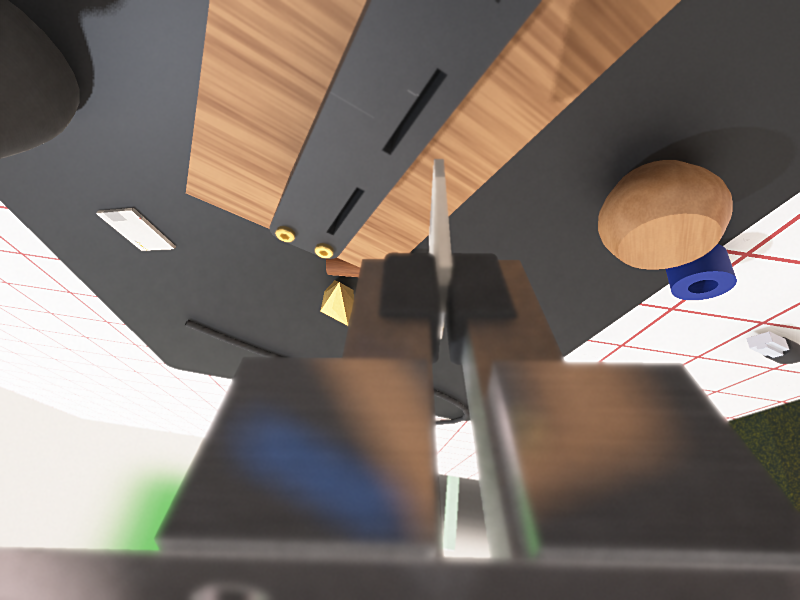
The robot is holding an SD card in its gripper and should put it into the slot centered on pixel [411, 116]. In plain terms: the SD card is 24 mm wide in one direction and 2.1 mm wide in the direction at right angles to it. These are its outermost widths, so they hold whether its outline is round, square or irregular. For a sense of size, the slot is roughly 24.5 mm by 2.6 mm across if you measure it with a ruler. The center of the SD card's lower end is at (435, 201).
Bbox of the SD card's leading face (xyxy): [428, 158, 443, 237]
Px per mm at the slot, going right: 4.4
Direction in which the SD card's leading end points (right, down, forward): [0.02, -0.80, 0.60]
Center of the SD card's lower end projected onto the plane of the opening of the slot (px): (439, 173)
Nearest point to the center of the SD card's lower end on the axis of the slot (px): (405, 145)
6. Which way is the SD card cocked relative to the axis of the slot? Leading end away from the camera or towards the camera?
Away
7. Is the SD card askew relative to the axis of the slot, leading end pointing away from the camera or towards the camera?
Away
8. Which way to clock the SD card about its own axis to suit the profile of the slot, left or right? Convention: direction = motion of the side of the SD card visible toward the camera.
Right
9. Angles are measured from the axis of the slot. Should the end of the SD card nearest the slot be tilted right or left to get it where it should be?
right
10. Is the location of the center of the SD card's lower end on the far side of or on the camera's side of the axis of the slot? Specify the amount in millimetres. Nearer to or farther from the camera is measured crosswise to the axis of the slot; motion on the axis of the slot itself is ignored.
Far side, 15 mm
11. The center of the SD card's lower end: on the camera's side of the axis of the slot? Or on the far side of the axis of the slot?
Far side
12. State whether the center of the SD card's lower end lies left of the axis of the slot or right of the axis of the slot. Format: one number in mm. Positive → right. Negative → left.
9
